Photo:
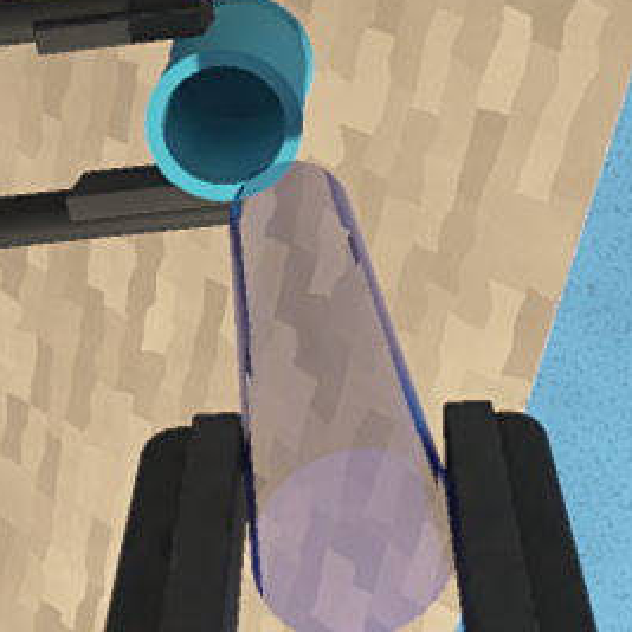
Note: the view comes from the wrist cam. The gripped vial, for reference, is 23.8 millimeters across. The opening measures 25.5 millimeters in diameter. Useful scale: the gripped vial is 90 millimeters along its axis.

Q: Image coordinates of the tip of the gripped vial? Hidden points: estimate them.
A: [290, 218]
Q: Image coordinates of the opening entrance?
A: [224, 125]
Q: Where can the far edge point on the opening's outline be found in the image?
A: [213, 184]
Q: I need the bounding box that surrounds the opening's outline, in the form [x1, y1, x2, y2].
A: [161, 65, 286, 185]
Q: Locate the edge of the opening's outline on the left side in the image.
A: [162, 115]
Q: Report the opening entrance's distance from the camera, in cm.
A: 22.9 cm
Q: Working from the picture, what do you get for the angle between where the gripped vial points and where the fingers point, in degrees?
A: 12°
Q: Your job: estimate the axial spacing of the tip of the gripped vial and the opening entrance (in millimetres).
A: 15.4 mm
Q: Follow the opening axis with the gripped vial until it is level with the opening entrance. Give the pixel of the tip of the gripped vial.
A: [293, 186]
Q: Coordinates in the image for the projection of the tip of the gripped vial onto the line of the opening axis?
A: [216, 153]
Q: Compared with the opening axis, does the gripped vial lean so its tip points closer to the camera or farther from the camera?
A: farther
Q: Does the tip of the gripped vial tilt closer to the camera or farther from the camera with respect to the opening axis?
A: farther
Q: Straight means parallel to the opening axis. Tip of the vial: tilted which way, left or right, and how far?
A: 7° to the left
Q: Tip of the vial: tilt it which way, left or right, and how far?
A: 7° to the right
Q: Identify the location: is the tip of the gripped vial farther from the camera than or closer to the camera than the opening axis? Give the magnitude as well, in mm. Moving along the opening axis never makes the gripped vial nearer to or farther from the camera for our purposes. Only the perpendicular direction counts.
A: farther, 10.4 mm
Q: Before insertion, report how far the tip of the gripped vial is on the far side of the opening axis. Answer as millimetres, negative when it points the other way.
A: 10.4
